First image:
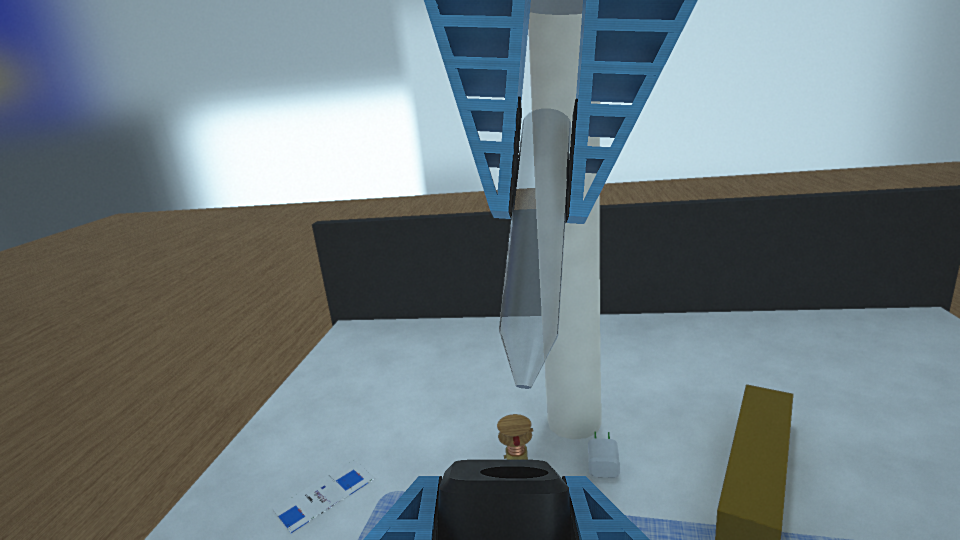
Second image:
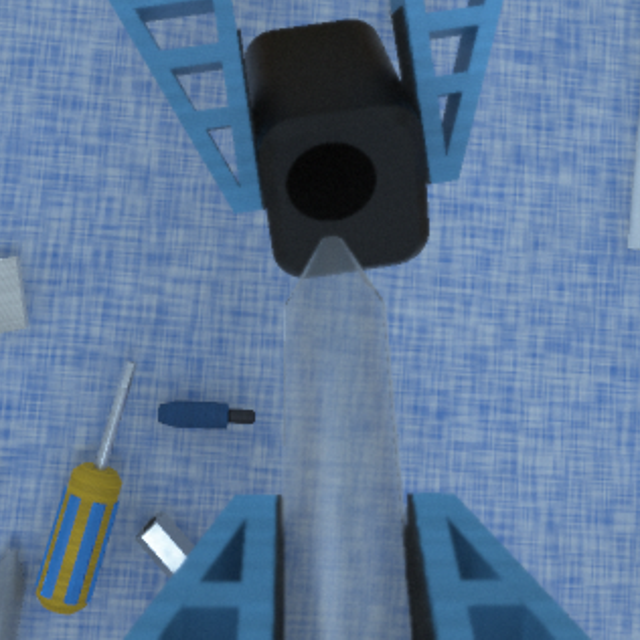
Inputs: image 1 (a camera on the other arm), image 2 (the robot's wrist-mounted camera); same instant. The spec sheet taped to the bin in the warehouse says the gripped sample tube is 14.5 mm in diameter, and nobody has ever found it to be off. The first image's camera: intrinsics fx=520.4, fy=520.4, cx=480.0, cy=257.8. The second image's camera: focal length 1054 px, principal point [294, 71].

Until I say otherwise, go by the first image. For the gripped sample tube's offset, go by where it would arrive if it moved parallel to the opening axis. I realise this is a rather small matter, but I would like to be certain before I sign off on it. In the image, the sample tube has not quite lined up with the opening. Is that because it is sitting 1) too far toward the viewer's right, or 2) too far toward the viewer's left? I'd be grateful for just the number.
1

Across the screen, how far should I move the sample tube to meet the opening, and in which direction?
2 mm to the left

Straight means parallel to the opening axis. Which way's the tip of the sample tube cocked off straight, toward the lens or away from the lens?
Toward

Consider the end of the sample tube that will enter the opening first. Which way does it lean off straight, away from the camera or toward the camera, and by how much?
Toward the camera, 13°

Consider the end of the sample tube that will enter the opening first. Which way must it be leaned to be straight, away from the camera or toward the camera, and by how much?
Away from the camera, 13°

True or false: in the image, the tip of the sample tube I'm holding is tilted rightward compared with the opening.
False

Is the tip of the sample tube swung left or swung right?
It's swung left.

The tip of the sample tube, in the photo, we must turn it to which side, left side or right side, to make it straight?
right
